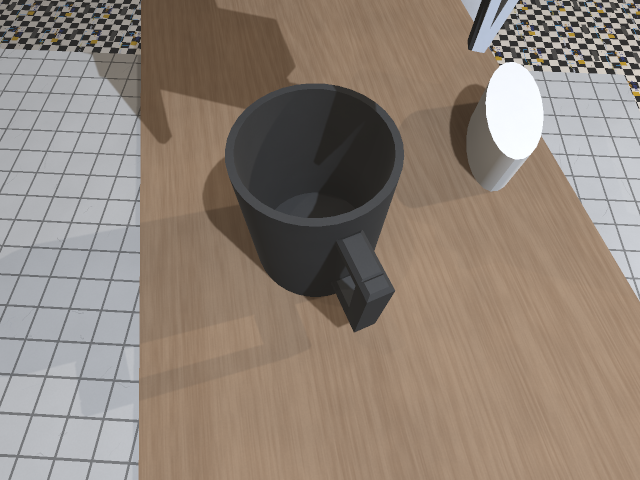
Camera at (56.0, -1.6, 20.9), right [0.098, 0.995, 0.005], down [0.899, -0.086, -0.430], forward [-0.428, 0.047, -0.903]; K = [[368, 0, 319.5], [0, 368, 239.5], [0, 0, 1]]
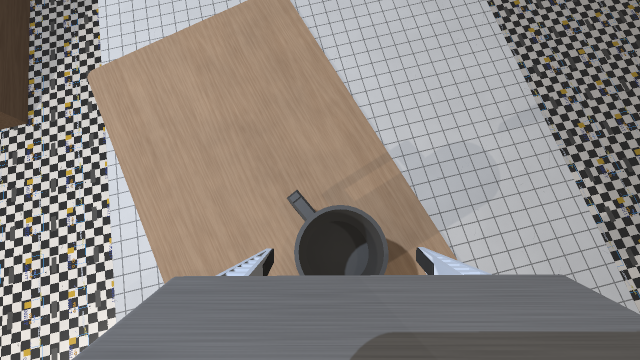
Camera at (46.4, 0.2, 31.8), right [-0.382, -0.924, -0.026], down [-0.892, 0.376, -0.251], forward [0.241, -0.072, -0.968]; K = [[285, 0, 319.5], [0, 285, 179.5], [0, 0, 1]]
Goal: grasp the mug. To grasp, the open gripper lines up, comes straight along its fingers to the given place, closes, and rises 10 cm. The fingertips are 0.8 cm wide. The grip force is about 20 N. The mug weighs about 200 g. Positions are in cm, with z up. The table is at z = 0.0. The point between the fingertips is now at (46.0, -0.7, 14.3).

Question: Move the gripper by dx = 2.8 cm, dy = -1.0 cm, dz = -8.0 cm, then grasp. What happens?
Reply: It's held firmly, and lifts cleanly.

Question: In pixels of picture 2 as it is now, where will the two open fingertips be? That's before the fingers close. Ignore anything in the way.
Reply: (290, 220) and (384, 219)

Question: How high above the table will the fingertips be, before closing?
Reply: 6.3 cm

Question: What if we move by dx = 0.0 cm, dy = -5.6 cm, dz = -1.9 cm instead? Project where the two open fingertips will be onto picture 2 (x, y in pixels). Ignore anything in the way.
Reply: (356, 222) and (482, 220)

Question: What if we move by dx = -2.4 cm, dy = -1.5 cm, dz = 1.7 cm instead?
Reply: (311, 287) and (474, 286)
